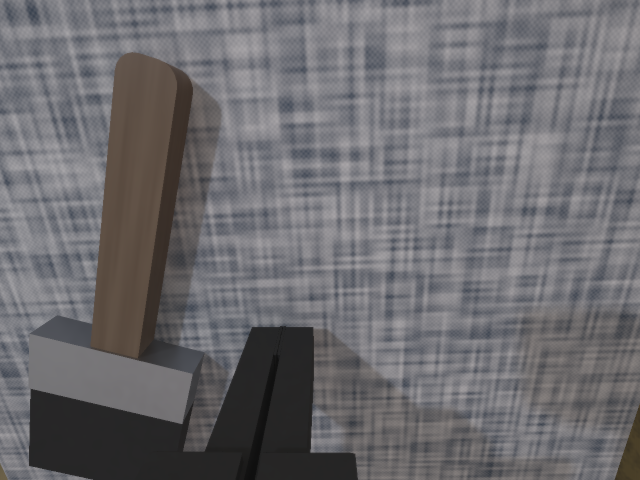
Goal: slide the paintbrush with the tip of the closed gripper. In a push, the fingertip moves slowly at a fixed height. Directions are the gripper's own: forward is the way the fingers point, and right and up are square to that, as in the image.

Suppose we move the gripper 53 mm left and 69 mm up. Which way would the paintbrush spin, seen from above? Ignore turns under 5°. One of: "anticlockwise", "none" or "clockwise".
anticlockwise

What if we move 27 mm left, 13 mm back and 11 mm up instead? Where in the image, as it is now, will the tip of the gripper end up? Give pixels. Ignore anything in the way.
[202, 344]

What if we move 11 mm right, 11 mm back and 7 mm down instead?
[309, 382]
